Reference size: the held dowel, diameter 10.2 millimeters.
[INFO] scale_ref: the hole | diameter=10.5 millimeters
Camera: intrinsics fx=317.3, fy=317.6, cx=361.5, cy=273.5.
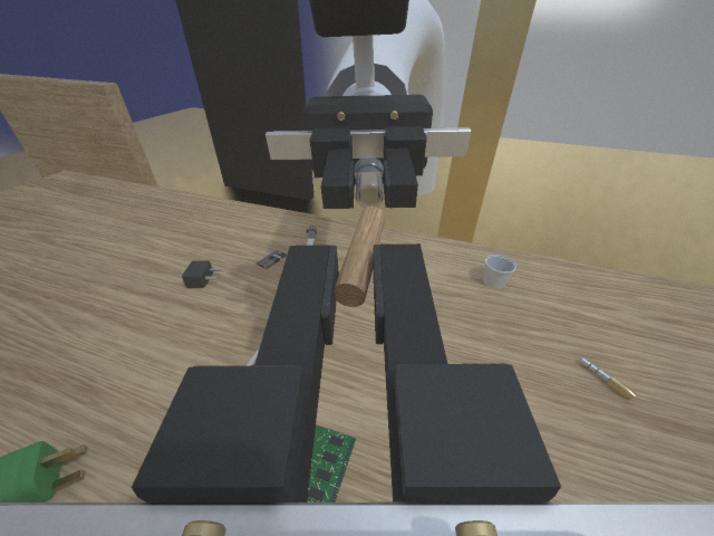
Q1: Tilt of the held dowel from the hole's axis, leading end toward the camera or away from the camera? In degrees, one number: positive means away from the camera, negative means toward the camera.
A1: 0
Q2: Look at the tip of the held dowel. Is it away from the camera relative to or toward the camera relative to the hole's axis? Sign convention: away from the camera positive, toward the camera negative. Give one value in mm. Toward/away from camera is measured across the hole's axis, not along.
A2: -4
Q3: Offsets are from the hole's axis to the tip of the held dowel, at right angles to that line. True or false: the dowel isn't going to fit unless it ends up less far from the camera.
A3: False
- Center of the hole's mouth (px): (369, 197)
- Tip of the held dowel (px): (373, 217)
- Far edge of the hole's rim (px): (369, 206)
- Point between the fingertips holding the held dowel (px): (355, 259)
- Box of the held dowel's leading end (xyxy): [361, 206, 385, 227]
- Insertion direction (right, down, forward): [0.00, -0.66, 0.75]
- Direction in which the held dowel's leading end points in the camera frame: [0.19, -0.66, 0.73]
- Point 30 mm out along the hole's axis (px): (370, 232)
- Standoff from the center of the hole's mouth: 25 mm
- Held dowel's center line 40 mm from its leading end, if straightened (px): (376, 284)
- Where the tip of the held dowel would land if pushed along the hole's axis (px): (372, 189)
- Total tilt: 11 degrees
